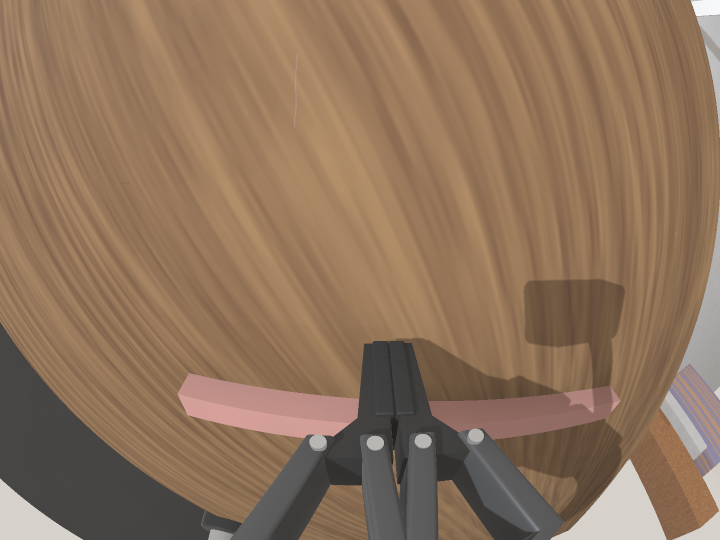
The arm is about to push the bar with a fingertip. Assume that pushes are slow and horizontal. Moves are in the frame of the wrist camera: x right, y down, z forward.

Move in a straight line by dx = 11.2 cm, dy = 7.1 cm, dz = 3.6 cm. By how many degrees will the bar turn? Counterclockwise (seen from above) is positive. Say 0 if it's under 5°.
-13
